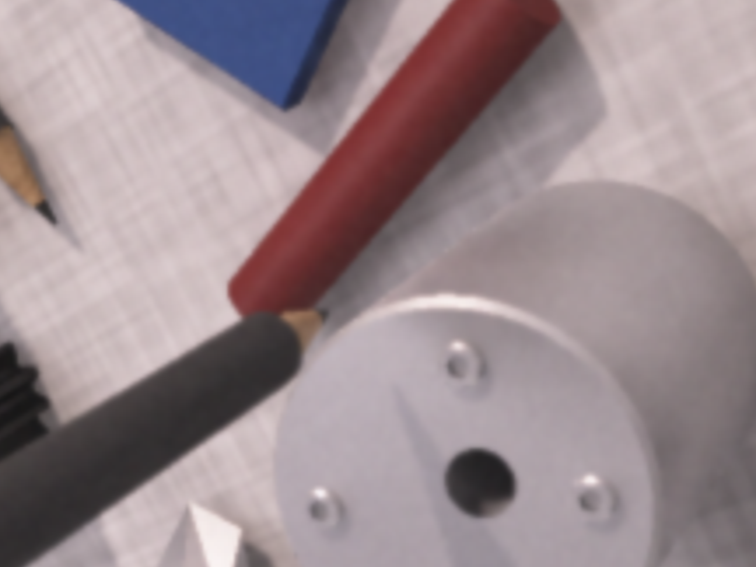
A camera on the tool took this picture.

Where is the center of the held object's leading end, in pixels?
(326, 312)
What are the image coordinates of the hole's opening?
(480, 483)
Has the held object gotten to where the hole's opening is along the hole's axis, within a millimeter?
no
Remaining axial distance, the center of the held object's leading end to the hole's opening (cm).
0.80 cm
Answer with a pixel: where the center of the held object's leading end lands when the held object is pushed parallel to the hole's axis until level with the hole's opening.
(353, 293)
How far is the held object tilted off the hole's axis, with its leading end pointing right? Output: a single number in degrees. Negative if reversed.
-2
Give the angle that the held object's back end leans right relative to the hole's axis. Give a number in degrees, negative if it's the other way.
2
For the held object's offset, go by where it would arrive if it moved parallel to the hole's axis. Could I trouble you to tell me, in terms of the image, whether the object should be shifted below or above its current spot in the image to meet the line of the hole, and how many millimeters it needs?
Below, 21.0 mm
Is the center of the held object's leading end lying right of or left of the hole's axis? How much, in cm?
left, 1.92 cm
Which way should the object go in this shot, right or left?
It should go right.
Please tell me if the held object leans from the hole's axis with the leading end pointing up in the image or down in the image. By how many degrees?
down, 3°
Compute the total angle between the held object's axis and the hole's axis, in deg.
4°
